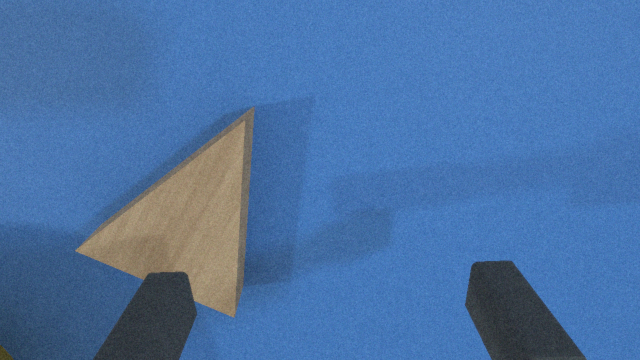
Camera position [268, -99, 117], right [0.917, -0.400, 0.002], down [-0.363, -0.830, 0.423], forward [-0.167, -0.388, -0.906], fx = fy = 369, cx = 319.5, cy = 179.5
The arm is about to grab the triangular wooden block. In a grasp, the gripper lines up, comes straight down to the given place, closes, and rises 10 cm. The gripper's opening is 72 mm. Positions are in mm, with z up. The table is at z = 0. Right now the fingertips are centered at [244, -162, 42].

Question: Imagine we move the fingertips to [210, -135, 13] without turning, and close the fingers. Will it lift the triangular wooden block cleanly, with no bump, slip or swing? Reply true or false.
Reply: true
